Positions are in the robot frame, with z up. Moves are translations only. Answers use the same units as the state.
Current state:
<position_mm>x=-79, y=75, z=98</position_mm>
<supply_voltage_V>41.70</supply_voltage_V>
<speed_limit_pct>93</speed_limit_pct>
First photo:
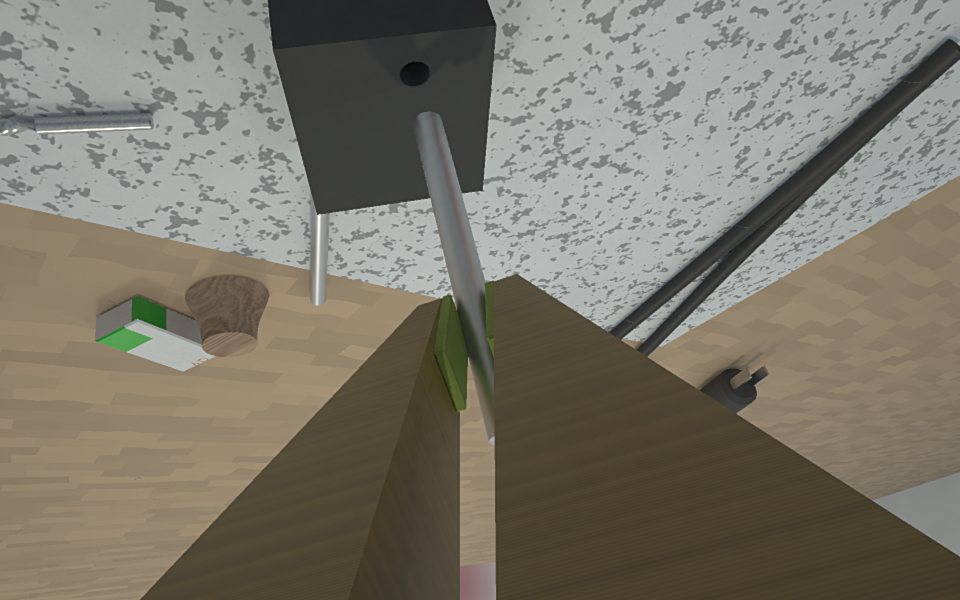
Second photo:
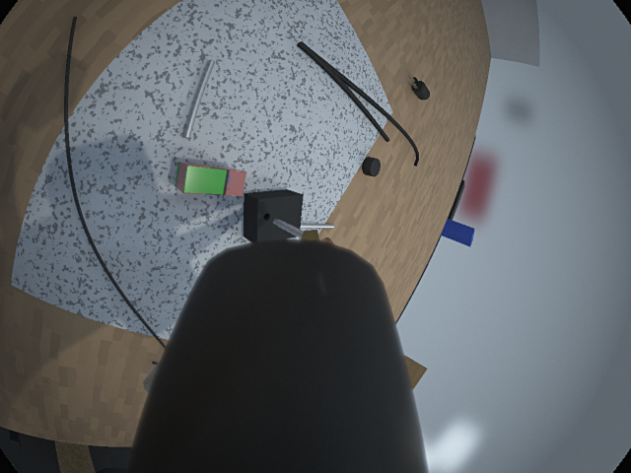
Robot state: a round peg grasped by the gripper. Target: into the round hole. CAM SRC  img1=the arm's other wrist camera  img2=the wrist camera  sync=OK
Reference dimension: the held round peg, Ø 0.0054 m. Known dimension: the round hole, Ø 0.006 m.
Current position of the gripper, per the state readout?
x=-79, y=75, z=98

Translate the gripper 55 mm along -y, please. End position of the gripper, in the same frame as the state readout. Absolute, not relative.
x=-79, y=20, z=98

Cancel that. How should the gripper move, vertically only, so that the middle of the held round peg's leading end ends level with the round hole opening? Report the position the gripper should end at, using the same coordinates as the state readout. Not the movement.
x=-79, y=75, z=85
